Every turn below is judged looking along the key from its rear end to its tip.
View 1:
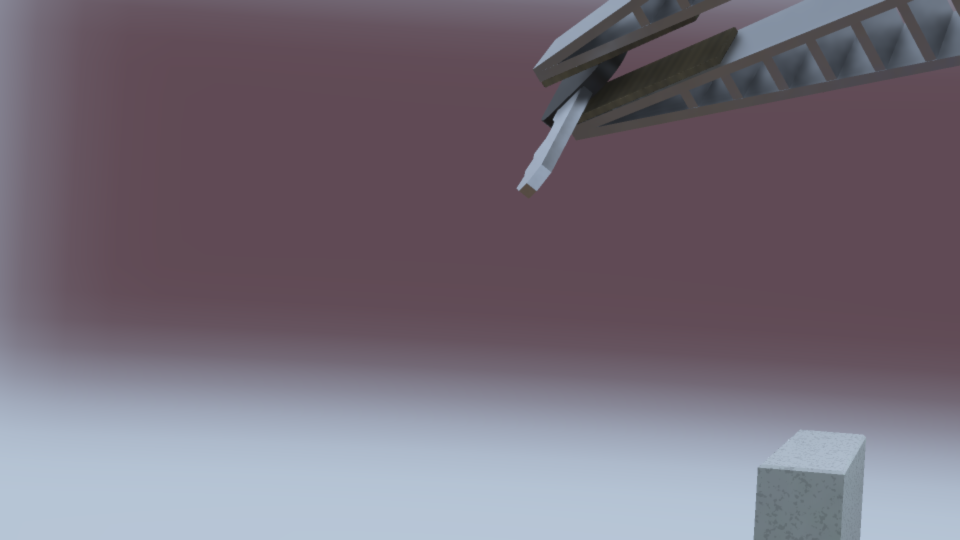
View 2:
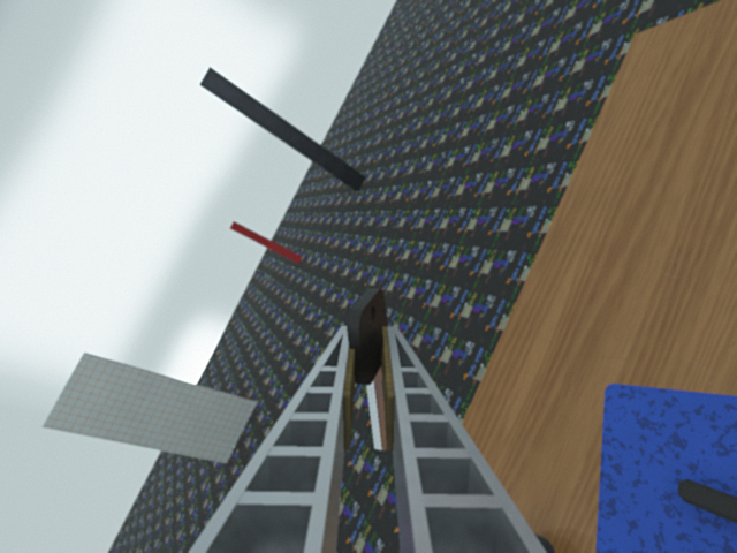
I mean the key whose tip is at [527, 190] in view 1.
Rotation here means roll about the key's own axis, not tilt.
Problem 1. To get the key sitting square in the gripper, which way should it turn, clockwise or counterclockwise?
counterclockwise
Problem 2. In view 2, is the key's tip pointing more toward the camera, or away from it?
away
